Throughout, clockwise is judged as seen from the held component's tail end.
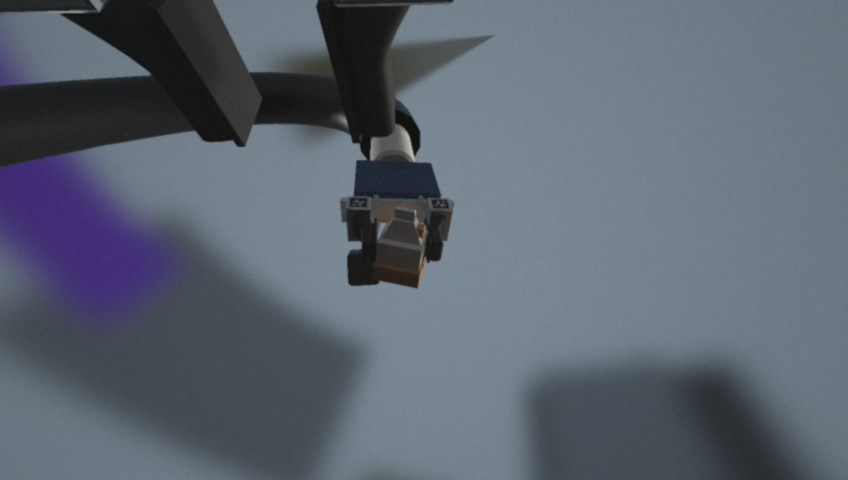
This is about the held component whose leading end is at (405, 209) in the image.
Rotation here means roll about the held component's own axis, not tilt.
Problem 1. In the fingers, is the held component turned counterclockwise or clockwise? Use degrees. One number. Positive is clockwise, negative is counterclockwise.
-17
